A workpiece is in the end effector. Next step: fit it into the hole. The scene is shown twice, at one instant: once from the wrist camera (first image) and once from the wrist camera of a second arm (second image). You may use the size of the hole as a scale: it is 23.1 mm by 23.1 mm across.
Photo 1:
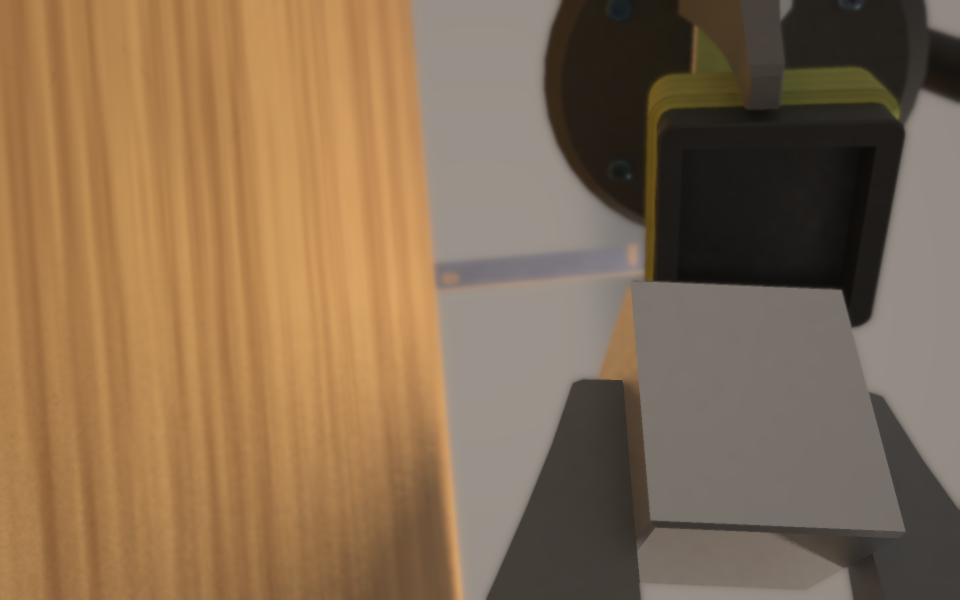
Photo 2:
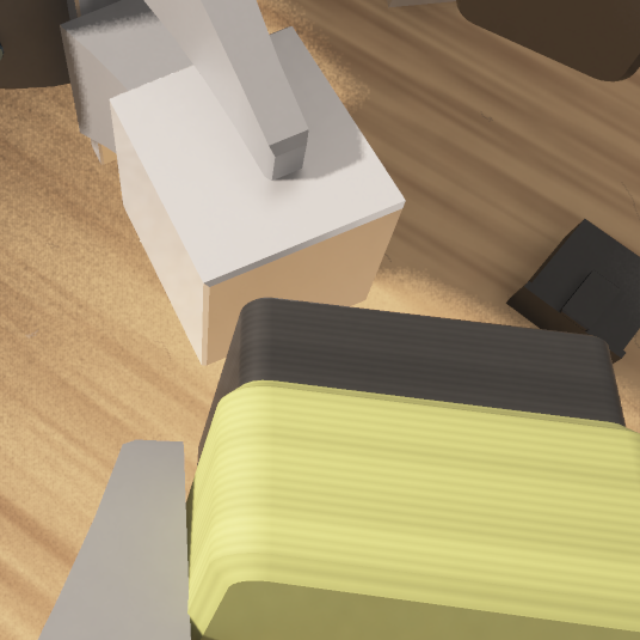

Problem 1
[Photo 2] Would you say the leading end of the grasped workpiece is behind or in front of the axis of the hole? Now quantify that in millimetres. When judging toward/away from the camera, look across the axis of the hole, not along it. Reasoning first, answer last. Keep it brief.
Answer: Photo 2: leading end at (295, 294), hole at (373, 403)
Photo 1: leading end at (706, 334), hole at (768, 231)
Let g be the gap along the axis, d the offset away from photo 2's camera, and s the offset to the right in photo 2
s ≈ -7.5 mm
In photo 2 it looks 12.6 mm out along the axis: 0.86 g - 0.5 d - 0.02 s = 12.6
In photo 1 it looks -9.8 mm across the axis (right is positive): -0.82 d + 0.57 s = -9.8
Solving: g = 18.4 mm, d = 6.7 mm
=> 6.7 mm behind
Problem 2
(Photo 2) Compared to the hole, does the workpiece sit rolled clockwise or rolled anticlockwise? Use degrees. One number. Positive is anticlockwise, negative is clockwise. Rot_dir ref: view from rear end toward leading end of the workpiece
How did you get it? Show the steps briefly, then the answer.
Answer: Across its leading end, its midline runs from (207, 330) to (382, 258)
Matched to the hole, that would run from (209, 323) to (378, 266)
So it's rolled about 10° clockwise
=> -10
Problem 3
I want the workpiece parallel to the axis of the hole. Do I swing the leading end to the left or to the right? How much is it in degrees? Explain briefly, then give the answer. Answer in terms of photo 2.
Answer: Leading end at (295, 294)
20 mm back along its center line: (220, 160)
If it were straight, that would be at (295, 165)
The difference has a component of 71.8 px to the left
At about 8.28 px/mm, that's 71.8 / 8.28 = 8.7 mm
Its rear end leans asin(8.7 / 20) = 26° that way, so its leading end points to the right
=> 26° left
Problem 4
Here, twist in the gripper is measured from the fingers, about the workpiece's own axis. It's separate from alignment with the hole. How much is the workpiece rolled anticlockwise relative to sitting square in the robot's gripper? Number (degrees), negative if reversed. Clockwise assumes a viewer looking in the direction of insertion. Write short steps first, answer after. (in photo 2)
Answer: Across its leading end, its midline runs from (207, 330) to (382, 258)
Square in the fingers, that would run from (207, 330) to (382, 258)
So it's rolled about 0°
=> 0
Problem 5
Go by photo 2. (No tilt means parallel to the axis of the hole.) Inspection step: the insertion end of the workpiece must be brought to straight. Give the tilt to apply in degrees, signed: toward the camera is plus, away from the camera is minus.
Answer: 15°
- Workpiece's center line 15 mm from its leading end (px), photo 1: (723, 454)
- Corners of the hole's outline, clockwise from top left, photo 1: (682, 149), (876, 146), (849, 309), (675, 304)
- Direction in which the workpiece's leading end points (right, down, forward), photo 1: [0.04, -0.84, 0.54]
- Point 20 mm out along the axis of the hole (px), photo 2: (365, 239)
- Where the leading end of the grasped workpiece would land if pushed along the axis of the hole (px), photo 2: (295, 437)
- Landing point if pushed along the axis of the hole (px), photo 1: (700, 267)
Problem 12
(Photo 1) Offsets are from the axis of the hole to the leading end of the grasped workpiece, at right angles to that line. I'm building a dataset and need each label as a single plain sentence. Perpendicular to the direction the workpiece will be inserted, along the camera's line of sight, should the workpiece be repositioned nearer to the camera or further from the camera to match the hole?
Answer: It should be repositioned nearer to the camera.
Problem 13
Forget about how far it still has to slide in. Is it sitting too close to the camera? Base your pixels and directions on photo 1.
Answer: No
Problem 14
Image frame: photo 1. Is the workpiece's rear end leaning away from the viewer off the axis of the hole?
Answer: Yes
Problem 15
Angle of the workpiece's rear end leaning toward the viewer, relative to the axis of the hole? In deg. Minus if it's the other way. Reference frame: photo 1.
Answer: -29
